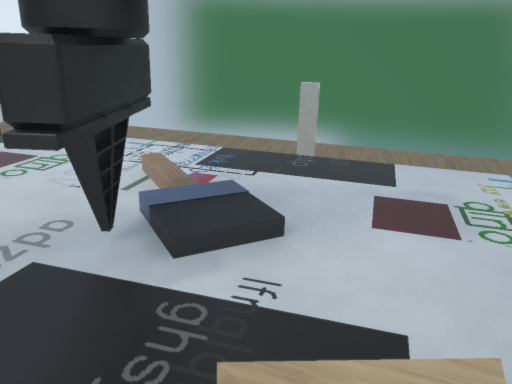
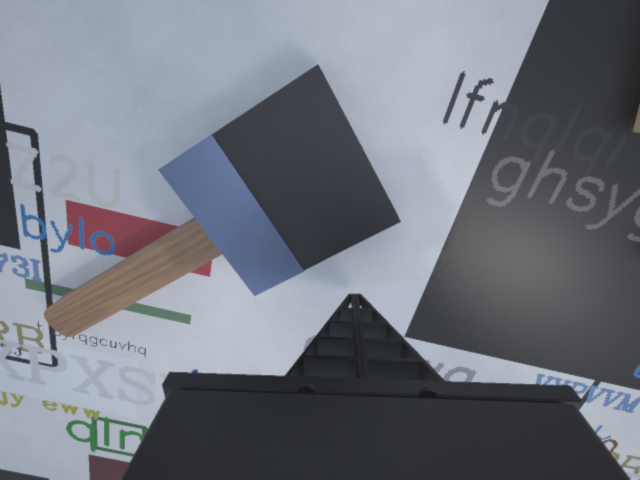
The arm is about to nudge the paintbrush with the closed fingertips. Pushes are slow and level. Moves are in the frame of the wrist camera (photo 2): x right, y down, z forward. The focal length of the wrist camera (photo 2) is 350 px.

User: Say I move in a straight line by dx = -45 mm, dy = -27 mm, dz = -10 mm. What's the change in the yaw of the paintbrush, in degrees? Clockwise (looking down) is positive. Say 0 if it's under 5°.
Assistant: 0

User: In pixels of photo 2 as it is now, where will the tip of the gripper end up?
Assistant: (251, 238)
